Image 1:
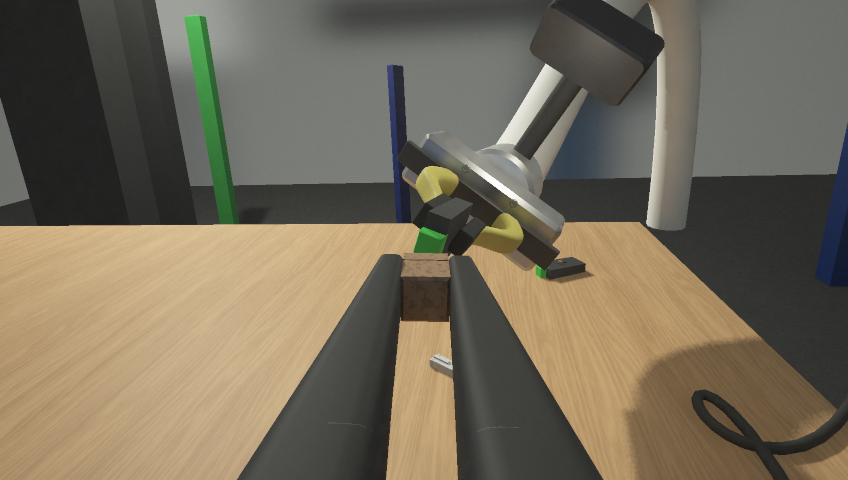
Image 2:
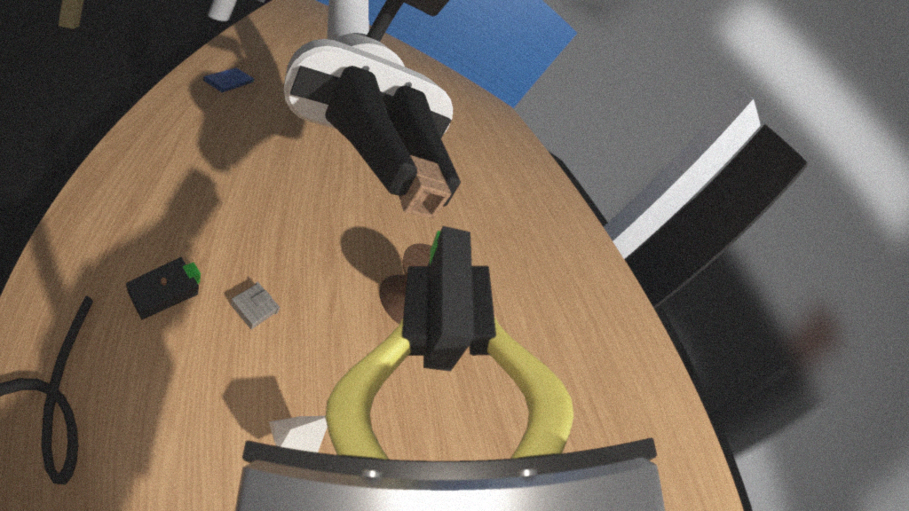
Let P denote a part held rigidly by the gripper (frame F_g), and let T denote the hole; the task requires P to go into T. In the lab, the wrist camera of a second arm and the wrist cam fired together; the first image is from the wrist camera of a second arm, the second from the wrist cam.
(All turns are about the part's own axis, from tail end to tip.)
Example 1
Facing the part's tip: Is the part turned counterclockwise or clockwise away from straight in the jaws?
counterclockwise

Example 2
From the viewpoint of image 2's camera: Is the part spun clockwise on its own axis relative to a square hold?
yes

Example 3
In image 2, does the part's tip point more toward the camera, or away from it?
away

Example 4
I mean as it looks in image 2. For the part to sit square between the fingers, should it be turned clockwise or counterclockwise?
counterclockwise
